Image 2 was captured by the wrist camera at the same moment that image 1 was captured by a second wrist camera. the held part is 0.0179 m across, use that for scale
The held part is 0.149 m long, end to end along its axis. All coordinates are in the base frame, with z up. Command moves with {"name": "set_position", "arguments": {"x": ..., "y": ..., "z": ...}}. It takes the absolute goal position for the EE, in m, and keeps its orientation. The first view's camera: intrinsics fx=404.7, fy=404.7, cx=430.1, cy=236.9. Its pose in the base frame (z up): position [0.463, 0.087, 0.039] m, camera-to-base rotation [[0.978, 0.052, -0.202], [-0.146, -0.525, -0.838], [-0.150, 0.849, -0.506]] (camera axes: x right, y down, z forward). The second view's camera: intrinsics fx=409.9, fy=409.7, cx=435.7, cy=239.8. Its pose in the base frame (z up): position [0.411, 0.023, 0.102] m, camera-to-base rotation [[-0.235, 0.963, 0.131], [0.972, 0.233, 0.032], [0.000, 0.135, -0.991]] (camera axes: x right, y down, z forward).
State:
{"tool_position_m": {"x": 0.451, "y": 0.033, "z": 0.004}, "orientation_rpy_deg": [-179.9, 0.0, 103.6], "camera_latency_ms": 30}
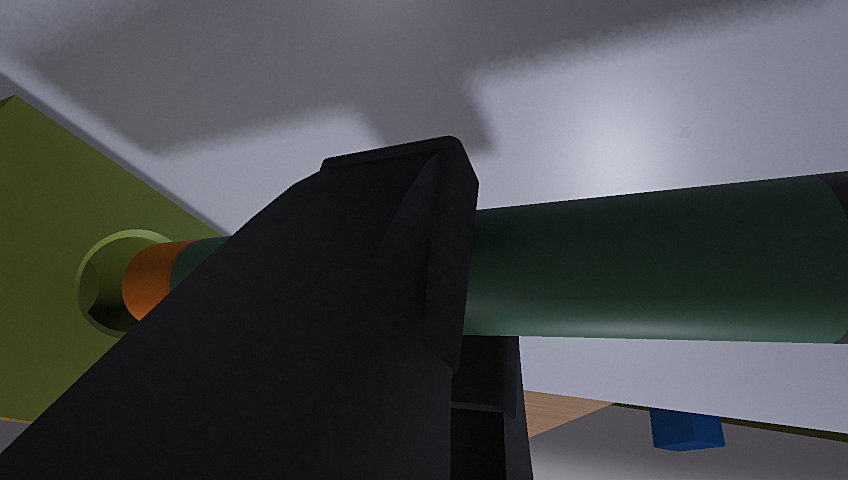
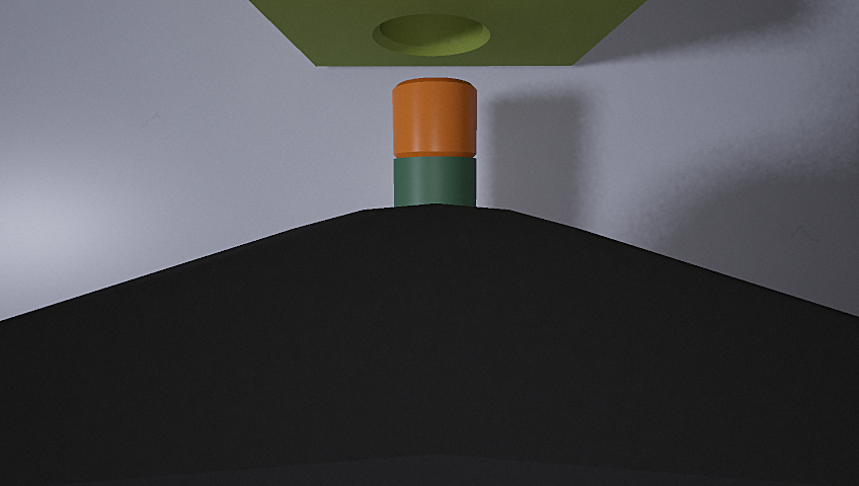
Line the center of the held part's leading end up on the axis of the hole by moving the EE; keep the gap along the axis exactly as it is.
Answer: {"name": "set_position", "arguments": {"x": 0.451, "y": 0.032, "z": 0.003}}
